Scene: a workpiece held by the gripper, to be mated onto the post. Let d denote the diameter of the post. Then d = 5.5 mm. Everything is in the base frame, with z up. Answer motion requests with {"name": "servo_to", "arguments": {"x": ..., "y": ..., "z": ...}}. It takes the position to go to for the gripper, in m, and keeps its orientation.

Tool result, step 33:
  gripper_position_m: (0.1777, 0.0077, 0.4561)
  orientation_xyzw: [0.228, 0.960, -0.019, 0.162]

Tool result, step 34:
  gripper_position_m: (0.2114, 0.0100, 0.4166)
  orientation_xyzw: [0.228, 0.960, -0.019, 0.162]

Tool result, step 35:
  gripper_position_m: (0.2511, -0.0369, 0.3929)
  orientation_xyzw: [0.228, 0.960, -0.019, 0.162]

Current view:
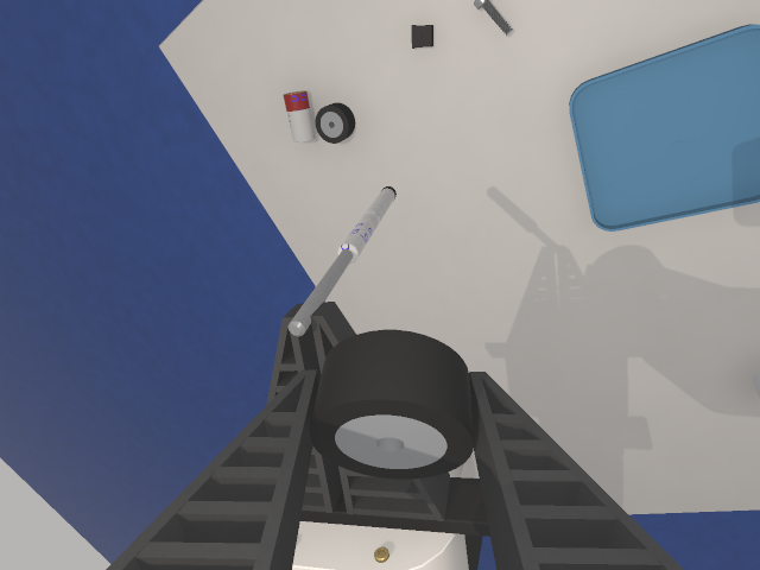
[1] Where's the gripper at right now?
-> (0.2511, -0.0369, 0.3929)

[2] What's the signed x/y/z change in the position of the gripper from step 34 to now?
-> (0.0397, -0.0469, -0.0237)
